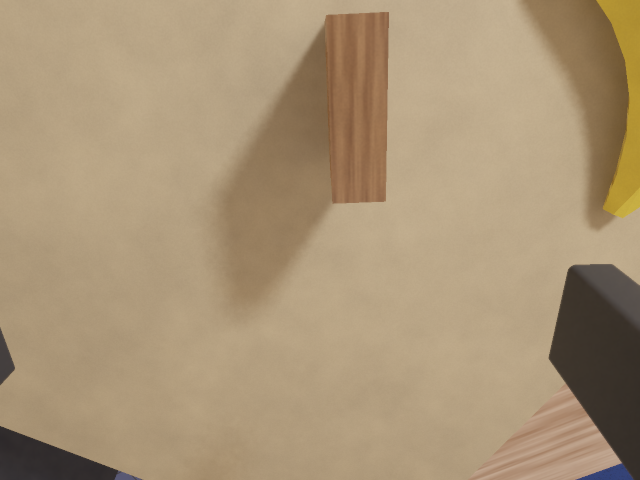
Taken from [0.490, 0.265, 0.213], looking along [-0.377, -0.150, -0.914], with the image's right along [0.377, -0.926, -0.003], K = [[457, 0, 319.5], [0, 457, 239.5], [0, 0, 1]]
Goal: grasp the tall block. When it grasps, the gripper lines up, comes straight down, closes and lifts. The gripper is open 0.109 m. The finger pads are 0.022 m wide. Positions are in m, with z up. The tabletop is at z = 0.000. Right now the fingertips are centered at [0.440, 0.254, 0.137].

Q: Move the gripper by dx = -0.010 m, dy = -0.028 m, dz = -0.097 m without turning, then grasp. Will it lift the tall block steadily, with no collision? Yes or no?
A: No
